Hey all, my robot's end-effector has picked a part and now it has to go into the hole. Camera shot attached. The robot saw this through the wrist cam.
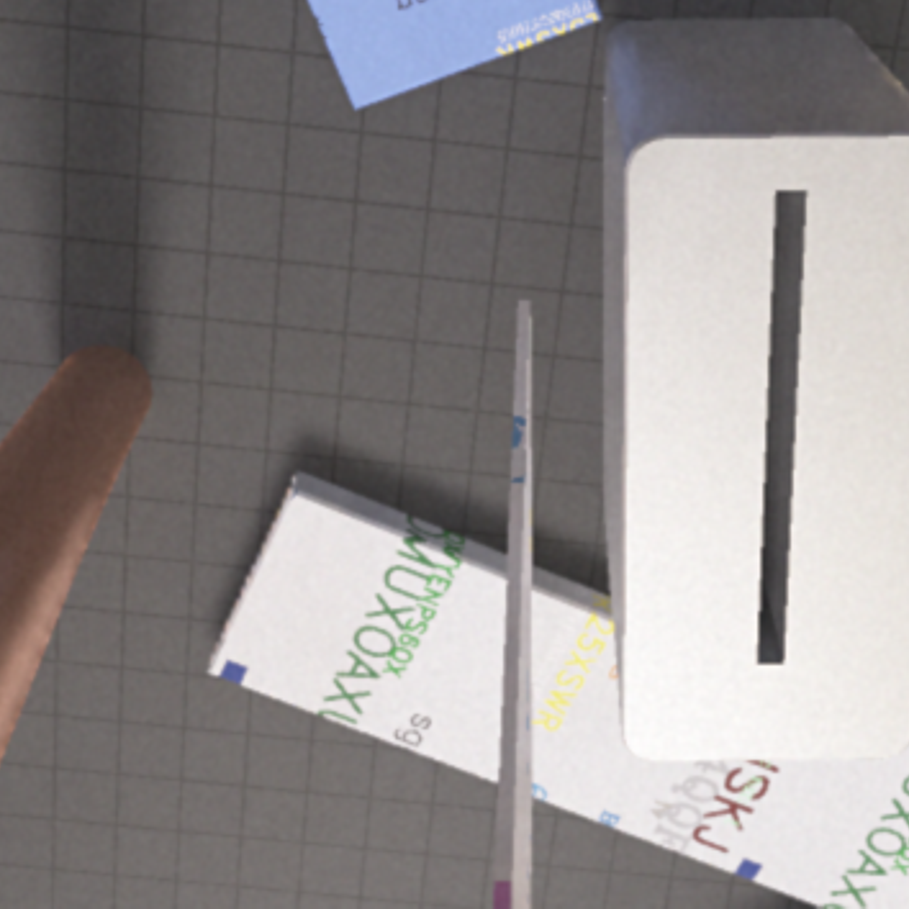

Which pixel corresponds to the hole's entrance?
(780, 440)
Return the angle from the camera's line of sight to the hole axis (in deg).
29°
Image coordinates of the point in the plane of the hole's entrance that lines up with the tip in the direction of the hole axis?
(529, 397)
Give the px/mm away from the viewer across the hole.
8.4
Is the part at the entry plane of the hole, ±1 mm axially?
no
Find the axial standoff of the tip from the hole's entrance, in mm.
32 mm
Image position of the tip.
(526, 561)
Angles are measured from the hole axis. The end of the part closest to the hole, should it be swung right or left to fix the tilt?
It should be swung left.
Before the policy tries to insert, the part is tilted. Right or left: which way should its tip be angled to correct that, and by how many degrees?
Left, 2 degrees
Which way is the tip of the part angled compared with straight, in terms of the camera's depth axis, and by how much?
Toward the camera, 11°
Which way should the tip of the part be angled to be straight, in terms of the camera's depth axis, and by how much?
Away from the camera, 11°
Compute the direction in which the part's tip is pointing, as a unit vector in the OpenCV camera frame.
[0.01, -0.50, 0.86]
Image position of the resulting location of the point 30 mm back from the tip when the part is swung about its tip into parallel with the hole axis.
(522, 802)
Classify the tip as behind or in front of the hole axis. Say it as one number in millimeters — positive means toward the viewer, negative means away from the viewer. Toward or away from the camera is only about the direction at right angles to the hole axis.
9
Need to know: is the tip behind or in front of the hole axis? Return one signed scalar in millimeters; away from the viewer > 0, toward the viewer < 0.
-9
